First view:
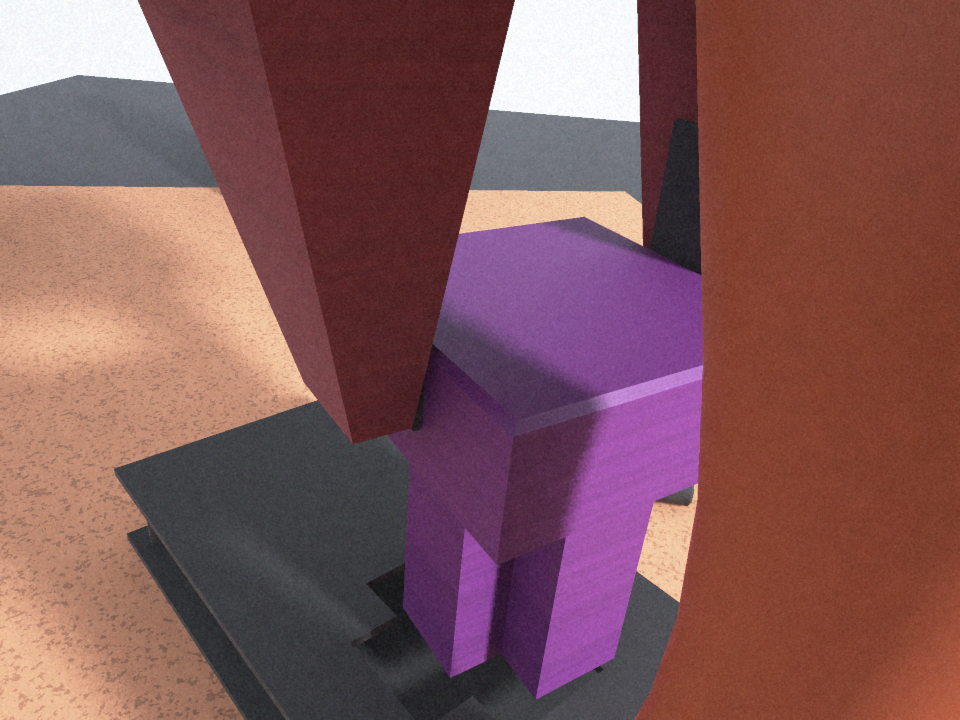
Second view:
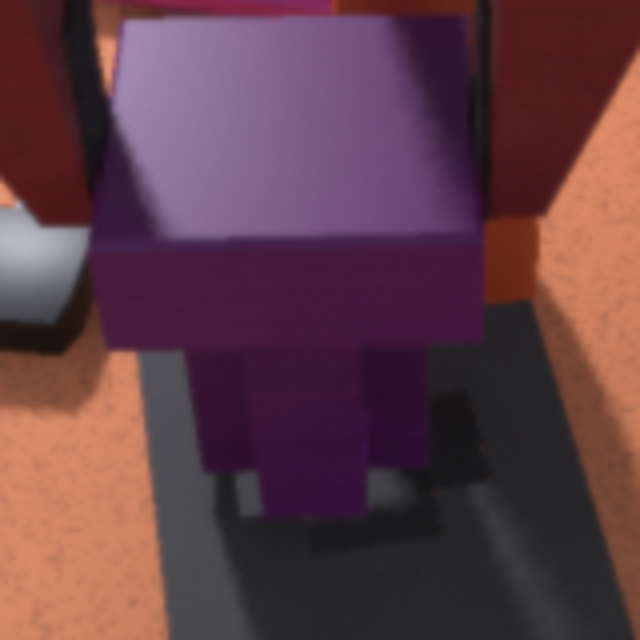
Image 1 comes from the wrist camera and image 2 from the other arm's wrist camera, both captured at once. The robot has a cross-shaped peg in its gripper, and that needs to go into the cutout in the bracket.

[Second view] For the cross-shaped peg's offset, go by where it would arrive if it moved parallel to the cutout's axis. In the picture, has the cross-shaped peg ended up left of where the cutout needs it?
Yes

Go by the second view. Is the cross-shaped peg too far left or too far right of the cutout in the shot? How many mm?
Left, 6 mm

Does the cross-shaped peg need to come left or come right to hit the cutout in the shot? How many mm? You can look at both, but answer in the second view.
Right, 6 mm

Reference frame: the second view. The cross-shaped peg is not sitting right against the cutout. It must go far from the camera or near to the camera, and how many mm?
Near to the camera, by 1 mm.

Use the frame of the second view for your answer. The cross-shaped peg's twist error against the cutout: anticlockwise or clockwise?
The twist error is clockwise.
